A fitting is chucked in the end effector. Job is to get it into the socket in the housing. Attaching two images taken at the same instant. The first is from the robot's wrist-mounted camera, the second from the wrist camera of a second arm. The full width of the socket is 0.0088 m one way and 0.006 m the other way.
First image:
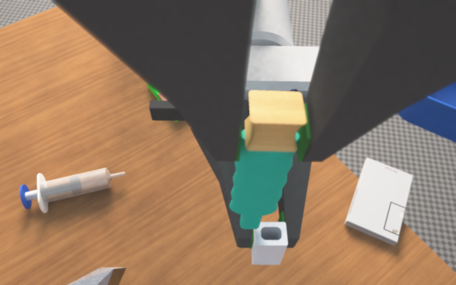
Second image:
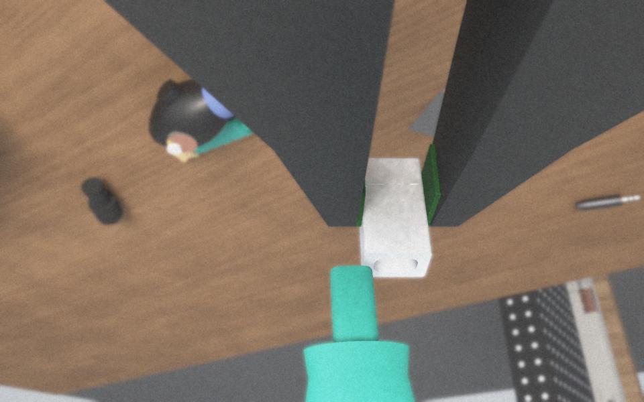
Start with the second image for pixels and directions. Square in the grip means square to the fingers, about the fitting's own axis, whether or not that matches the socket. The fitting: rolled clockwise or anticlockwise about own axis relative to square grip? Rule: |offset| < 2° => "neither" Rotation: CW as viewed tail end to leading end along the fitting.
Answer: neither
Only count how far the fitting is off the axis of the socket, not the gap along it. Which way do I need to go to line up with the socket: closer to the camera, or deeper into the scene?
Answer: Deeper into the scene.
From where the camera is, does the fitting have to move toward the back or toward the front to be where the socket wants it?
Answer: back
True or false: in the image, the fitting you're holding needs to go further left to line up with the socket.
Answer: False
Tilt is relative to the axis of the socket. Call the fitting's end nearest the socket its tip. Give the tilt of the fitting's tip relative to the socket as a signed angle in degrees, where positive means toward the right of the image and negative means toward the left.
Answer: -2°
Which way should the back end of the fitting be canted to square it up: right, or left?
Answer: It should be canted left.
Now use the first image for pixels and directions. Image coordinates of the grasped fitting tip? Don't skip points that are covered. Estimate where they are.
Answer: [249, 223]
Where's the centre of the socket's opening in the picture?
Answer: [271, 233]
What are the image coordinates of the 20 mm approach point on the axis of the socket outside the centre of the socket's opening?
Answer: [277, 212]
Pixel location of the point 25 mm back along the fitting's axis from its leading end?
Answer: [256, 194]
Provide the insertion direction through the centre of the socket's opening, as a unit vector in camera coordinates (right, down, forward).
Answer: [-0.02, 0.59, 0.80]
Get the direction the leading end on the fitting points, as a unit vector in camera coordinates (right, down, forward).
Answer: [-0.06, 0.60, 0.80]
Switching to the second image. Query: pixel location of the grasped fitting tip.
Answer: [351, 271]
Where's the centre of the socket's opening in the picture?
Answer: [395, 265]
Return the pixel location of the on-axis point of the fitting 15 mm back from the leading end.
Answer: [356, 346]
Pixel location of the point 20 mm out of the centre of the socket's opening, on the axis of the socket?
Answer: [404, 363]
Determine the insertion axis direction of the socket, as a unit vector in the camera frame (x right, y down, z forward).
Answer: [0.00, -0.83, 0.56]
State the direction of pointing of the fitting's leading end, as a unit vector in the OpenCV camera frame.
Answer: [-0.03, -0.82, 0.57]
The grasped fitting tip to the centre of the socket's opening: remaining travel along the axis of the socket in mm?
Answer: 3 mm
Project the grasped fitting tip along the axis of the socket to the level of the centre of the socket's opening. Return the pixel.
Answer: [350, 258]
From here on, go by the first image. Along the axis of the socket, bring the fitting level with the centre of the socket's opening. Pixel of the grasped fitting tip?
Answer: [249, 226]
